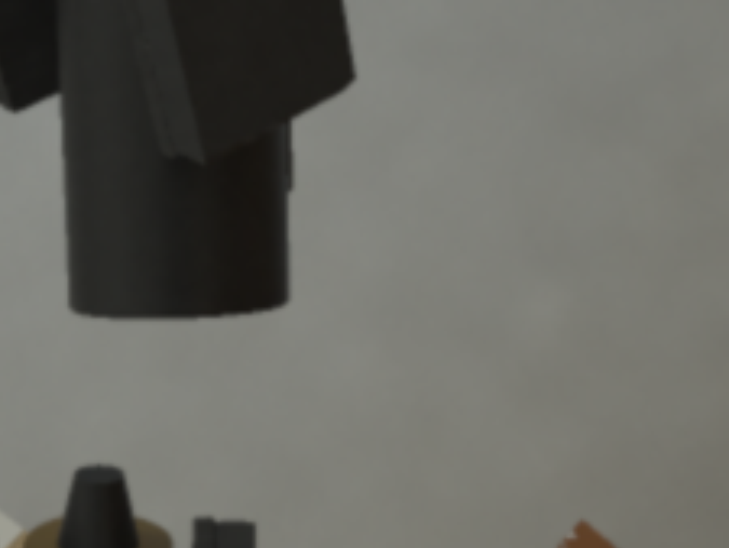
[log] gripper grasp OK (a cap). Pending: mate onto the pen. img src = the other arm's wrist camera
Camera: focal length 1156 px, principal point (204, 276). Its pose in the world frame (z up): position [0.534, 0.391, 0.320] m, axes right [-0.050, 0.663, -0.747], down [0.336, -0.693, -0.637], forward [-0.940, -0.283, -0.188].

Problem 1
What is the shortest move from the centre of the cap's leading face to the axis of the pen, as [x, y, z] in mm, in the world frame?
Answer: [-0.1, -4.6, 5.4]
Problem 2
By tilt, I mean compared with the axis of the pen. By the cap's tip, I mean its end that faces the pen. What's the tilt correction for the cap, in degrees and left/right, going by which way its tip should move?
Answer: 3° left
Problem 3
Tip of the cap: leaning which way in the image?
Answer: Right
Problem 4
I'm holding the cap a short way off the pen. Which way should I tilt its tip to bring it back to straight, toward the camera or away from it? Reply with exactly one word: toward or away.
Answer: away
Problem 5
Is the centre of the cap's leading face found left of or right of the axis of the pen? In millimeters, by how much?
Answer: 7.1 mm right
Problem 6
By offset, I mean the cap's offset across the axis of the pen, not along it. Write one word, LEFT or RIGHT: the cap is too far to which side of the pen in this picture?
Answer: RIGHT
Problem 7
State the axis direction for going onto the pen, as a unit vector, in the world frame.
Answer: [0.14, -0.76, -0.64]
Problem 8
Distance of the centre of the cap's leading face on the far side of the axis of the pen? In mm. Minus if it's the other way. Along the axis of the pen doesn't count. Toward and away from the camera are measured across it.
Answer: -0.7
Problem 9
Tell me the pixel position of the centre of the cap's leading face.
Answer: (179, 306)
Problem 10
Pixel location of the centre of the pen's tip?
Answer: (99, 473)
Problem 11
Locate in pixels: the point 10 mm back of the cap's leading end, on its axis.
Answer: (176, 194)
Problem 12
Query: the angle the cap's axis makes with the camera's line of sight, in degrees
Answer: 84
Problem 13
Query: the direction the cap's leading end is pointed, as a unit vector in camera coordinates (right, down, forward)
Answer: [0.03, 1.00, 0.09]
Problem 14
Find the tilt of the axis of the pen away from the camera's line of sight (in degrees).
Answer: 69
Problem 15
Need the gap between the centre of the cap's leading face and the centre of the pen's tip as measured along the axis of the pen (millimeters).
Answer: 16.3
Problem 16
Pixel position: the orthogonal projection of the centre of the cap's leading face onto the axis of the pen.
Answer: (101, 302)
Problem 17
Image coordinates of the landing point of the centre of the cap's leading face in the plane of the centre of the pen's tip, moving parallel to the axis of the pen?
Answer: (175, 477)
